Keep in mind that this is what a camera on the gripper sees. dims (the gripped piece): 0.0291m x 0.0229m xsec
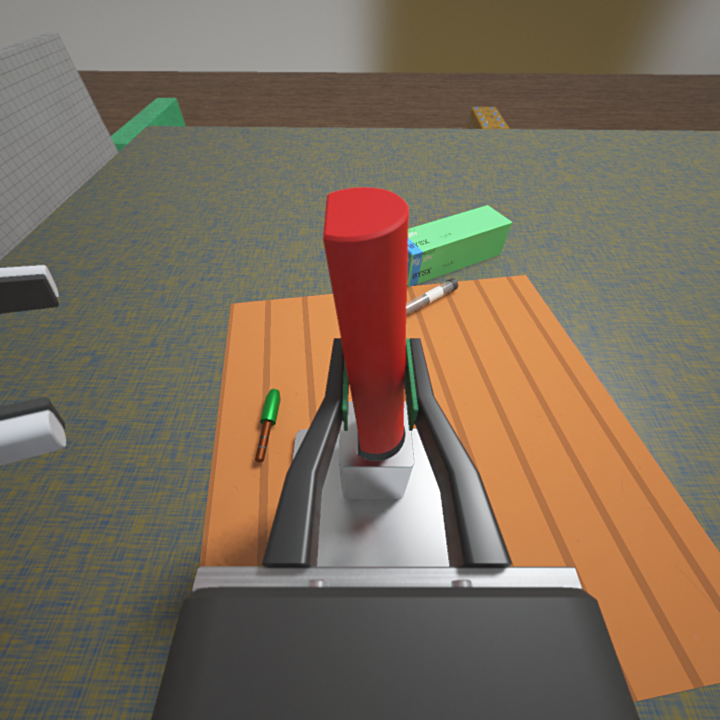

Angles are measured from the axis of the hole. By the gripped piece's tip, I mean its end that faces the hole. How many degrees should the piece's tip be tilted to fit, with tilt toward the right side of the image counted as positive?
-5.0°

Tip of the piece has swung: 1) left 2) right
2

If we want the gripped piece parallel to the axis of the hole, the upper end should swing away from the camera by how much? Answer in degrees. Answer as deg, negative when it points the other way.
-1.9

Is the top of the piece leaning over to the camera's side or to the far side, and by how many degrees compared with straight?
To the far side, 1.9 degrees.

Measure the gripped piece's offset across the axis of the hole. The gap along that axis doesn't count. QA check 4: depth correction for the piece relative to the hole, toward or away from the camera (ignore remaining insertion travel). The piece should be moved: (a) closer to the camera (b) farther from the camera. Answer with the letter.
b

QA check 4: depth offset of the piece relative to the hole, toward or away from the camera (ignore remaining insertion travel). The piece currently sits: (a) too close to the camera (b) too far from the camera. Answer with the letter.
a

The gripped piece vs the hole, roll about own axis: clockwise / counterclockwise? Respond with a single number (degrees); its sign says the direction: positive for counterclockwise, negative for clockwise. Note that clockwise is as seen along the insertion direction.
+1.2
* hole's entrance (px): [375, 431]
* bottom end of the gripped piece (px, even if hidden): [376, 428]
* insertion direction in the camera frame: [0.00, 0.62, 0.79]
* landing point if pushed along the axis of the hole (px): [375, 436]
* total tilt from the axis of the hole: 5.4 deg
